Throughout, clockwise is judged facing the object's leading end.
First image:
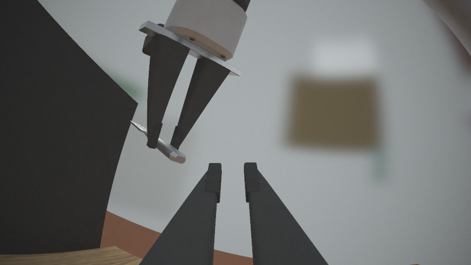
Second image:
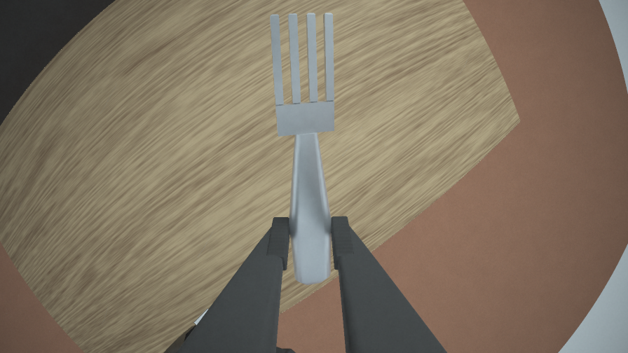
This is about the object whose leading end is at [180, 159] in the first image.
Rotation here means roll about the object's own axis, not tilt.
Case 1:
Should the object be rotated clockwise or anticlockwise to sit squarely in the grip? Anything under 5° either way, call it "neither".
Anticlockwise
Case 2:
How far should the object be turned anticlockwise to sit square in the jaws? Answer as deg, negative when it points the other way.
+12
